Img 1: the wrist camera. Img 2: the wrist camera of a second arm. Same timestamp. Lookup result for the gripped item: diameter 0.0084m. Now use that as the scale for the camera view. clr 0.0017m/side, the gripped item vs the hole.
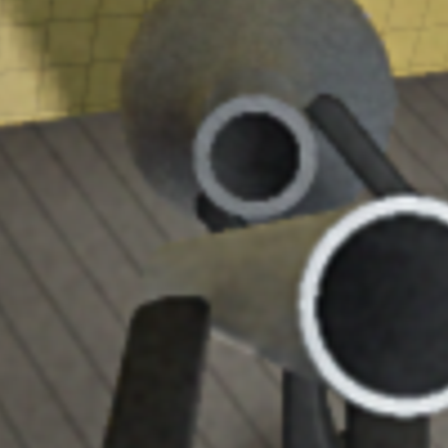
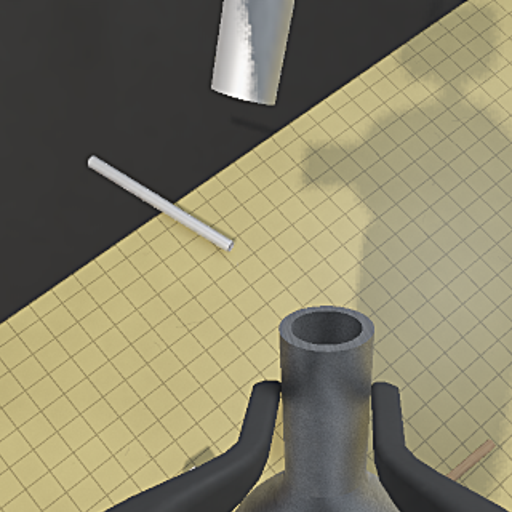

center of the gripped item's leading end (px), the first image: (180, 279)
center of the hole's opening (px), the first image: (255, 157)
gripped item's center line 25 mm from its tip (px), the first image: (200, 281)
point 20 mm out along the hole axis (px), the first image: (254, 185)
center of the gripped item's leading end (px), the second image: (243, 96)
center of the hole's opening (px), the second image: (326, 327)
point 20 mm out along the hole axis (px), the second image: (327, 205)
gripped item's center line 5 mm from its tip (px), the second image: (250, 54)
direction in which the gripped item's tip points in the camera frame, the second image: [-0.24, 0.85, 0.47]
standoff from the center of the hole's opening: 34.6 mm
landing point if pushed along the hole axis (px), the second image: (258, 328)
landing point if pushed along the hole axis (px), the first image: (193, 217)

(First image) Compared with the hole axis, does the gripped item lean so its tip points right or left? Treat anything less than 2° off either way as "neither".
left

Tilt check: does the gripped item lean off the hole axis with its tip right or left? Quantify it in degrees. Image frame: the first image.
left, 7.3°

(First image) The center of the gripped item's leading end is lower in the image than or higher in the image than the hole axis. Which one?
lower

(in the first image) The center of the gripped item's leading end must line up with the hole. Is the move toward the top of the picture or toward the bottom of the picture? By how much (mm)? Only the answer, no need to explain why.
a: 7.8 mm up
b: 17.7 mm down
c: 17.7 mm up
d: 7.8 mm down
a

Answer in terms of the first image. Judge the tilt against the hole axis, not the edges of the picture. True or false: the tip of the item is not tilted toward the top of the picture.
True

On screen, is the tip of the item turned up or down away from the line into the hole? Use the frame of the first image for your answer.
down
